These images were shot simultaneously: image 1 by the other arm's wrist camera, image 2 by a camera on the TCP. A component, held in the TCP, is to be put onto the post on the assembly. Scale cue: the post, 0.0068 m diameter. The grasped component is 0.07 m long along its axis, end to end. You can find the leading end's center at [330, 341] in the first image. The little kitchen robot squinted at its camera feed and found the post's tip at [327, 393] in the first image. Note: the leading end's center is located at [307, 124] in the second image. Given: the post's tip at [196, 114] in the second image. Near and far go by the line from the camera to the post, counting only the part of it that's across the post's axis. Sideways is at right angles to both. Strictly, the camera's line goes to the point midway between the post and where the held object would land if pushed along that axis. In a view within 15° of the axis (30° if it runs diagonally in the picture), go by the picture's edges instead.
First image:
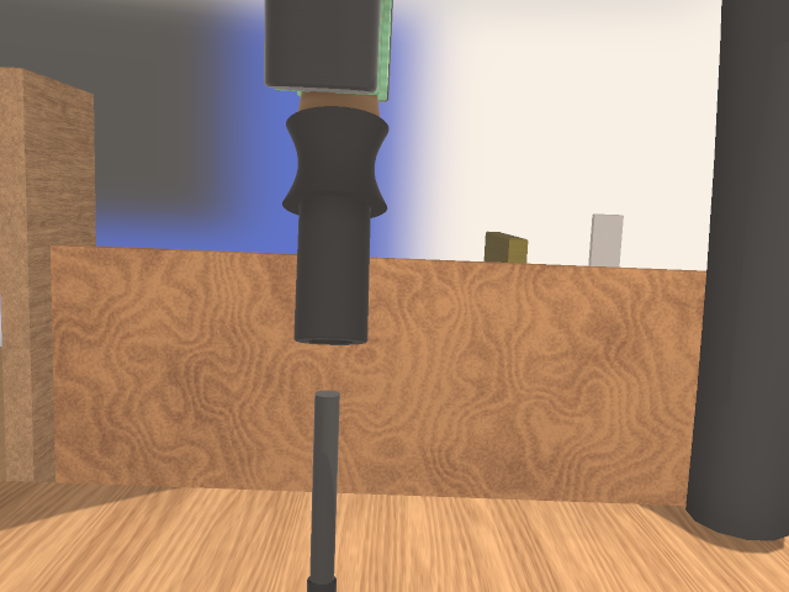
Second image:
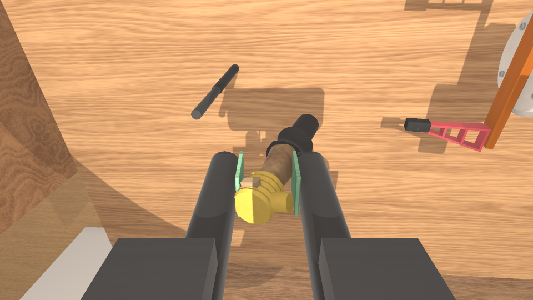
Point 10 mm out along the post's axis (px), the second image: [191, 121]
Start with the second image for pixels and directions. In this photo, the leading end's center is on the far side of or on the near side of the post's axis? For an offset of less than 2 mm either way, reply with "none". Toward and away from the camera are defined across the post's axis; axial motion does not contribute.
Near side
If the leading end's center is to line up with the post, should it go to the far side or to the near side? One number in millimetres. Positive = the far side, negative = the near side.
37.0
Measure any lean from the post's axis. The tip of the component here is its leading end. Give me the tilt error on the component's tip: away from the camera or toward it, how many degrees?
Toward the camera, 9°
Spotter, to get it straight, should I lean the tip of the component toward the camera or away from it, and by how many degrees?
Away from the camera, 9°
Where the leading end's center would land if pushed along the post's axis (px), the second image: [306, 105]
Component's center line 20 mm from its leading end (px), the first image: [334, 221]
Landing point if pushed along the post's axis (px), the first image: [325, 511]
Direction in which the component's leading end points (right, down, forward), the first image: [-0.02, 0.99, -0.16]
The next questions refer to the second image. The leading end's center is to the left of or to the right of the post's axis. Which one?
Right
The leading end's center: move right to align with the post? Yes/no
No
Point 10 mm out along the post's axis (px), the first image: [328, 357]
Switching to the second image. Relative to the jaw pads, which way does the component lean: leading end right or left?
Right
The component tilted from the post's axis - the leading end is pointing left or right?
Right
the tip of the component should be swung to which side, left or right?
left
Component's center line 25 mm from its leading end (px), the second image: [293, 146]
